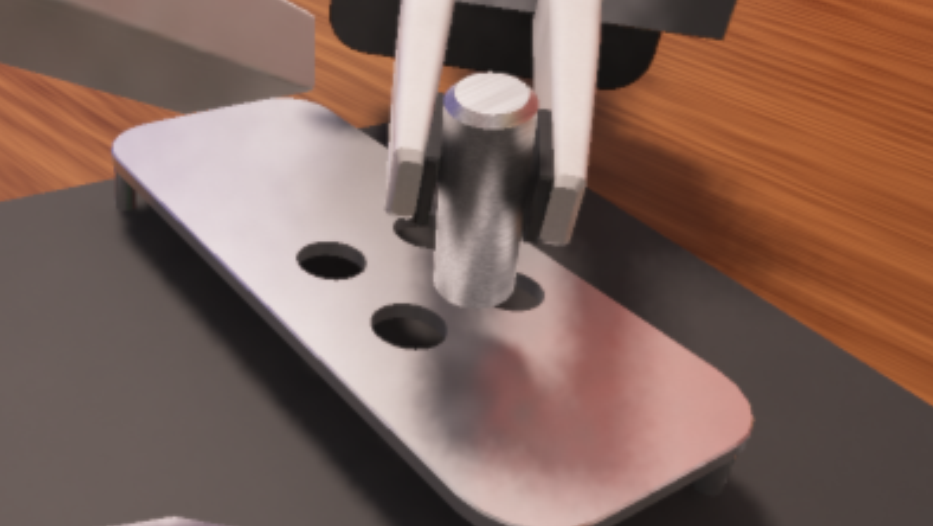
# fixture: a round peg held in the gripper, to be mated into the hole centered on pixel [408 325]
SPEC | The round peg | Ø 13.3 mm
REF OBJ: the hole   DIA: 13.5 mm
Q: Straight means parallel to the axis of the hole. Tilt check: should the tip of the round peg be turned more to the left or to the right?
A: left
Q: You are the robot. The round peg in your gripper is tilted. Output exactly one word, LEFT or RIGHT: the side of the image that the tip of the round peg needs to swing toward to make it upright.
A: LEFT
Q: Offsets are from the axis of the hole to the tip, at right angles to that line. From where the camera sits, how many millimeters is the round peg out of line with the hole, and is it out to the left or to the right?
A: 9.5 mm, to the right
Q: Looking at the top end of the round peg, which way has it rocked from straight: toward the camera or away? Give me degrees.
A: Toward the camera, 11.5°
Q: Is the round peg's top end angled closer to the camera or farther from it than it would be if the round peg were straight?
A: It's angled closer to the camera.
